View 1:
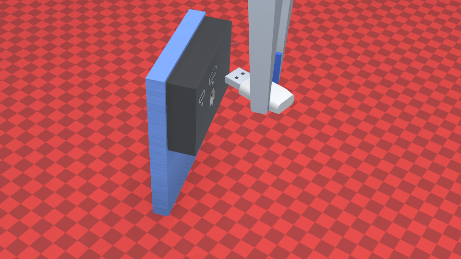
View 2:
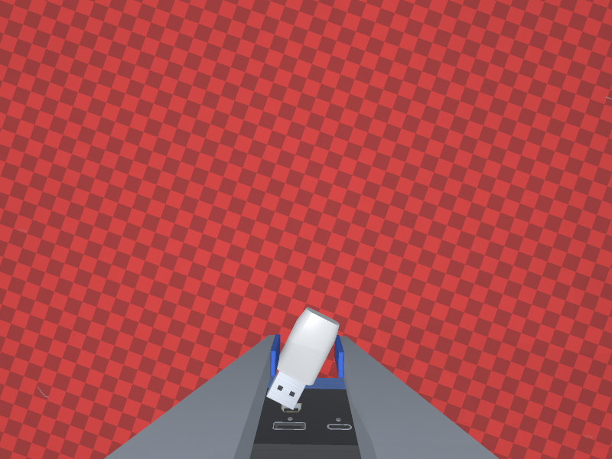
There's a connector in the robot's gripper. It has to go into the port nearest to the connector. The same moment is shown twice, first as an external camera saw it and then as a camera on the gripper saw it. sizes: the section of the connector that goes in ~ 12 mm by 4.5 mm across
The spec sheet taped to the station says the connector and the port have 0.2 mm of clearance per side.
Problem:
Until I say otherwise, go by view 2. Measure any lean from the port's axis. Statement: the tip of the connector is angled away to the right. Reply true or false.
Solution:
false
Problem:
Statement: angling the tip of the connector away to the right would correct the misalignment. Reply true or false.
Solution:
true
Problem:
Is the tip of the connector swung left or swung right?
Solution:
It's swung left.
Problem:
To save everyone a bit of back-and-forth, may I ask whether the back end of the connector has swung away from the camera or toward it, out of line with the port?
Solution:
Toward
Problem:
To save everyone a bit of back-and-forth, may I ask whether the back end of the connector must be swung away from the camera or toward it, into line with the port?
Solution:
Away
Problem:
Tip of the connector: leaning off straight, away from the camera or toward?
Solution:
Away
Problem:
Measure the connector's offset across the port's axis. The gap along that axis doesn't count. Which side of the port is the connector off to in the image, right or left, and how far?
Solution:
Left, 4 mm
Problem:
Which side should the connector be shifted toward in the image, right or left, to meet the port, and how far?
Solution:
Right, 4 mm
